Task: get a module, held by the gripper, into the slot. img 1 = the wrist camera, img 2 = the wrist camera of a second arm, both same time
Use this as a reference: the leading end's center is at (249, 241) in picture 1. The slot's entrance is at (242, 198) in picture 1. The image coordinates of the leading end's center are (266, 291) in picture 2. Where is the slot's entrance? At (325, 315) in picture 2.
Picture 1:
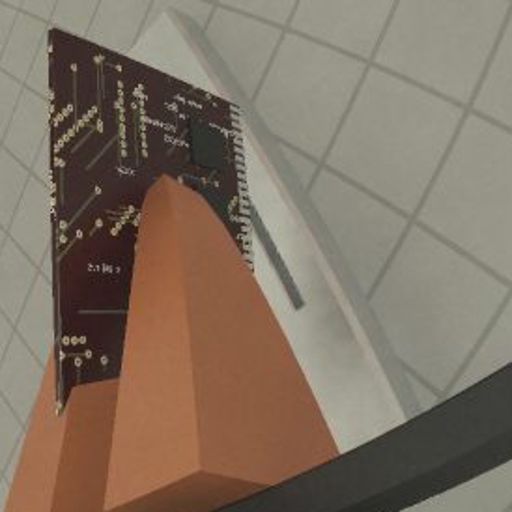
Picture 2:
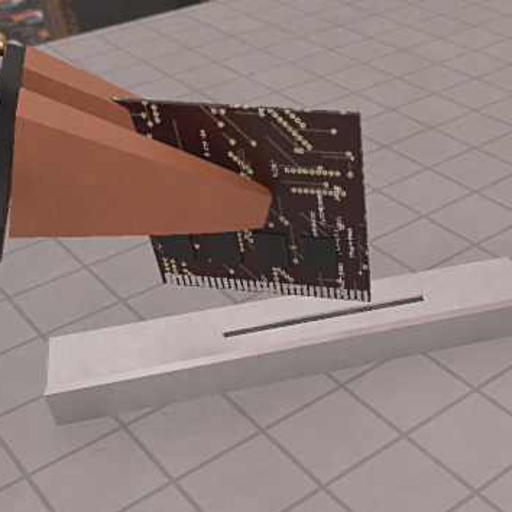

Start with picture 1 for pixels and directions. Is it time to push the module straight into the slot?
No. Roll the module 26° counterclockwise, as seen from its tail end. Move the module 9.7 mm up in the image and 15.1 mm farther from the camera. Then slide it straight in.
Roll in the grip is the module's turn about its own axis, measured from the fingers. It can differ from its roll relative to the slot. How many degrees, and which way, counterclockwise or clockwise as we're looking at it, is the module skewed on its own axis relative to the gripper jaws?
26 degrees clockwise
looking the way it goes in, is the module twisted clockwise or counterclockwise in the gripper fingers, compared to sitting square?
clockwise
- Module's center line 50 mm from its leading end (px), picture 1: (79, 213)
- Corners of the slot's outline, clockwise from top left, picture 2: (223, 331), (421, 294), (424, 299), (224, 336)
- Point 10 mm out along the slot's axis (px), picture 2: (323, 288)
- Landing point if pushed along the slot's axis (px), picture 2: (273, 332)
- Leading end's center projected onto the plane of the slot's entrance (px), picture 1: (284, 246)
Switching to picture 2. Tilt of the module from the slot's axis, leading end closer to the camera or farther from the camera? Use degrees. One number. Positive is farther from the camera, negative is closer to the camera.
2
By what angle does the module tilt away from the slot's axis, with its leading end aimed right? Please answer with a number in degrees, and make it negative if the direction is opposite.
0
